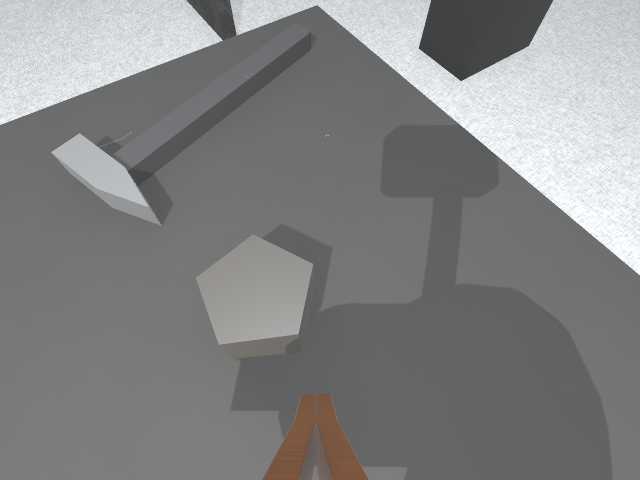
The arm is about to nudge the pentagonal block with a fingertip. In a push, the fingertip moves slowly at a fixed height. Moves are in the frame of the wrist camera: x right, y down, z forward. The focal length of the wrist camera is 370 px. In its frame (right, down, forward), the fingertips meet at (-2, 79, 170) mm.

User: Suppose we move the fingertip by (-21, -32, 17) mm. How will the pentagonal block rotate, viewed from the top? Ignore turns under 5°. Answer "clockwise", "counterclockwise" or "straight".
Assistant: straight

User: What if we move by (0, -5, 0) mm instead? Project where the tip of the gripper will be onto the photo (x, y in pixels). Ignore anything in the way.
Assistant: (316, 401)
